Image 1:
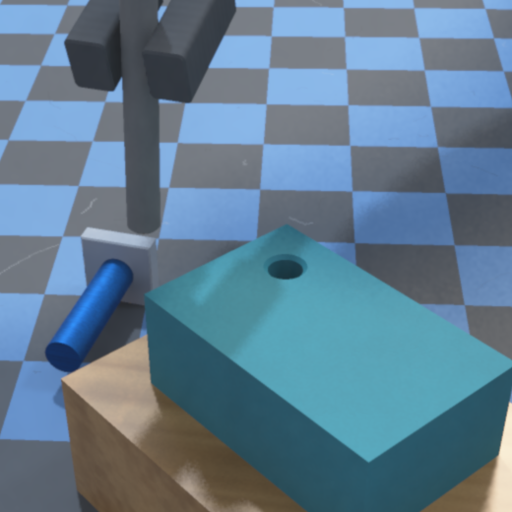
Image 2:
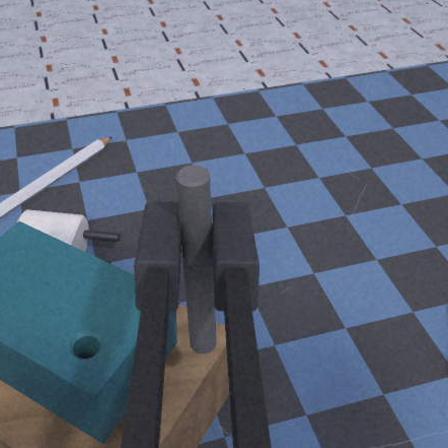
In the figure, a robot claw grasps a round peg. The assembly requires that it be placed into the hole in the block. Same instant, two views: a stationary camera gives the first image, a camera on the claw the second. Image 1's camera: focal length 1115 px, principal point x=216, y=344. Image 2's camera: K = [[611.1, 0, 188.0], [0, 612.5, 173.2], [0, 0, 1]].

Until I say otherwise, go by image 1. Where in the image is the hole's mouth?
x=285, y=266
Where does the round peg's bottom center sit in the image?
x=143, y=226
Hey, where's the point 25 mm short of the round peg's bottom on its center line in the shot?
x=141, y=134
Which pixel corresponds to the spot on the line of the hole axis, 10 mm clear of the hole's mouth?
x=286, y=230
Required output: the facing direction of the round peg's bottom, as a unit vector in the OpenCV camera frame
[-0.02, 0.76, 0.65]
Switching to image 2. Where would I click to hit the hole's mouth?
x=85, y=345
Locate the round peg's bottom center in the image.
x=203, y=343
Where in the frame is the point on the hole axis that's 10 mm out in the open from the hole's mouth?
x=82, y=324
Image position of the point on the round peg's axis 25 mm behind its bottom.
x=199, y=288
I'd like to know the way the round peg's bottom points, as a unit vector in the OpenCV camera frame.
[0.05, 0.78, 0.62]
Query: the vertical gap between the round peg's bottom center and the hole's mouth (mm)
3.0
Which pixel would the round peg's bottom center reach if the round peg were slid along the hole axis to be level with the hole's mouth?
x=203, y=349
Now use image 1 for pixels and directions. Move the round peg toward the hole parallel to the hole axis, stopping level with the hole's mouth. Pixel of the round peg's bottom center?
x=144, y=236
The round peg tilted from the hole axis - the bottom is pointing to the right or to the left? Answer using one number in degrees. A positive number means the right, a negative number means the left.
-2
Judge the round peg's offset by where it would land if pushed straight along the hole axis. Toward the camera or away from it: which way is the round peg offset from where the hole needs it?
Away
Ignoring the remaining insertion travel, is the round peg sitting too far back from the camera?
Yes.
